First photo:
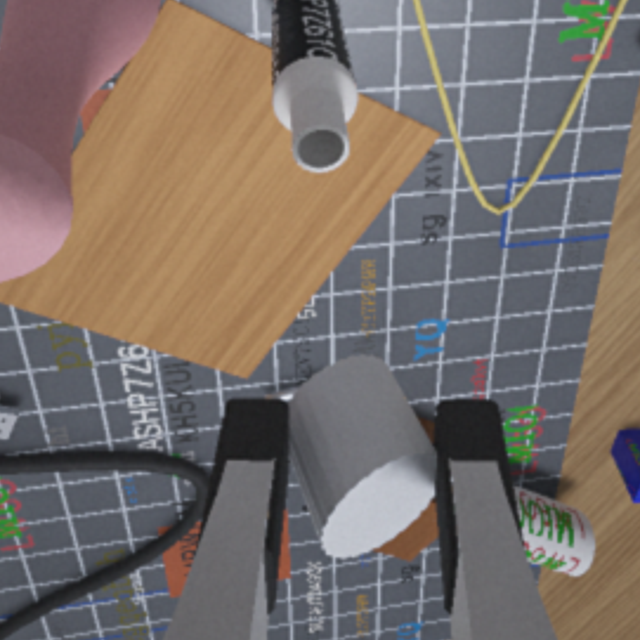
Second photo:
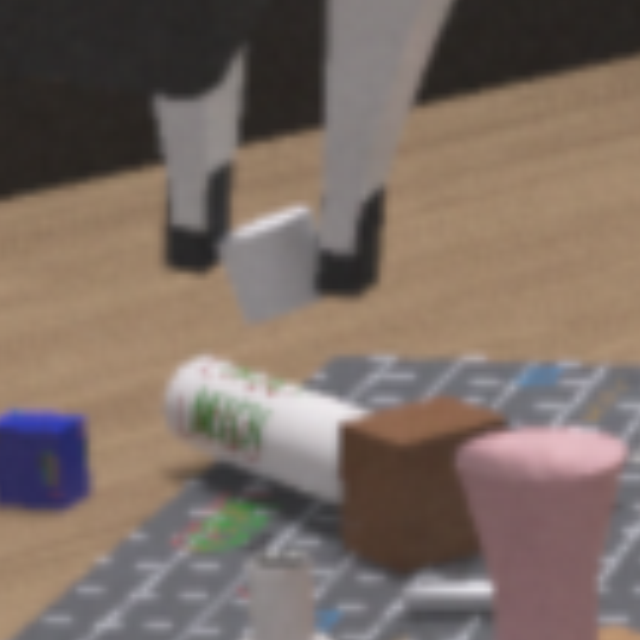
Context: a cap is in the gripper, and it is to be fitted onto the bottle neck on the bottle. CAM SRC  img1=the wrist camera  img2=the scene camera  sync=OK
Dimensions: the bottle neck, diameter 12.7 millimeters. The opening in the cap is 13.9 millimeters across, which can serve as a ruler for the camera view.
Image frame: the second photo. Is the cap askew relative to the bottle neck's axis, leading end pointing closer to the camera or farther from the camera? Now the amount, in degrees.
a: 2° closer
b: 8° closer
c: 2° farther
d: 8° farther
b
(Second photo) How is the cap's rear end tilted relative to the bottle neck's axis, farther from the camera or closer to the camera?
farther
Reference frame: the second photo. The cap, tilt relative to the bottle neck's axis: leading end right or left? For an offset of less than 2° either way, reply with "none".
right
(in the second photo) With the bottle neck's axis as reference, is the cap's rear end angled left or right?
left
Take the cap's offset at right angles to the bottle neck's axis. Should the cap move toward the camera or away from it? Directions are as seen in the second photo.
toward
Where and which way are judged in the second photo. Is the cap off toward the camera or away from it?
away
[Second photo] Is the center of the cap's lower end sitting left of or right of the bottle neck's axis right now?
right
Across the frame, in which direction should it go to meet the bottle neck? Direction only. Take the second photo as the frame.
left
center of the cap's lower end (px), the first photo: (336, 401)
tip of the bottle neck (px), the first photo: (321, 149)
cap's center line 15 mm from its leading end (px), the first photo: (379, 493)
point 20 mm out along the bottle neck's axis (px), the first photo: (328, 213)
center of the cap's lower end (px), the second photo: (292, 305)
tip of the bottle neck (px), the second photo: (279, 560)
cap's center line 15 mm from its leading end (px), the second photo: (265, 233)
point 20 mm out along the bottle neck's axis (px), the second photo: (273, 463)
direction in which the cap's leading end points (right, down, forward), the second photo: [0.35, 0.91, 0.24]
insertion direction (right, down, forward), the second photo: [0.06, 0.92, 0.38]
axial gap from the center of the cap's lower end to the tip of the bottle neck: 0.0480 m
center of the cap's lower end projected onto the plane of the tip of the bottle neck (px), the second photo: (305, 539)
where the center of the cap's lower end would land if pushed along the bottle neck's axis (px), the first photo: (317, 198)
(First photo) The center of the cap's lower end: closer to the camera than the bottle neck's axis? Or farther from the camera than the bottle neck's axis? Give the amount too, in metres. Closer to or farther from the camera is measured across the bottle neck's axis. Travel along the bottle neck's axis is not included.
farther, 0.0134 m
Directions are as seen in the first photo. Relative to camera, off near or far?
Far
